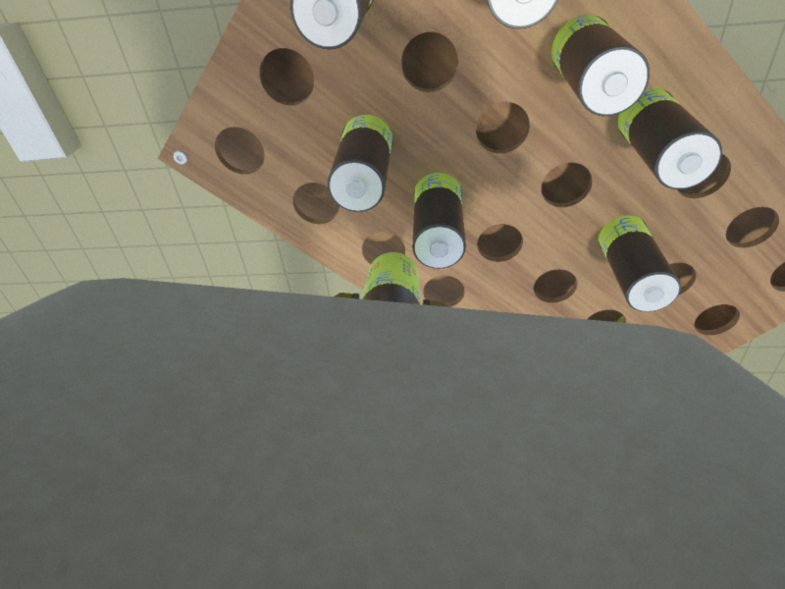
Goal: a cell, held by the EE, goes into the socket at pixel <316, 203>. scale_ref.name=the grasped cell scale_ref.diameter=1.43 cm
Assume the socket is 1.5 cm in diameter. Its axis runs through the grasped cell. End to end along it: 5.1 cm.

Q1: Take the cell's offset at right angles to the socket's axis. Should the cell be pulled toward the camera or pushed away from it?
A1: pulled
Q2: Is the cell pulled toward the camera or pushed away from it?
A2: pushed
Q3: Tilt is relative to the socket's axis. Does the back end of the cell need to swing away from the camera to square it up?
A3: Yes
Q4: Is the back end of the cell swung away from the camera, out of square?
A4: No
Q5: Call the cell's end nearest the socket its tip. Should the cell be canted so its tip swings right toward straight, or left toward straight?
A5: Left
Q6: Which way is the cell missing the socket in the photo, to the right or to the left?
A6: It's missing it to the right.
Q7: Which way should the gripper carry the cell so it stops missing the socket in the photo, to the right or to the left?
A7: It should carry it to the left.
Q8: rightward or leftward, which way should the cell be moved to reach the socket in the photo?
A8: leftward
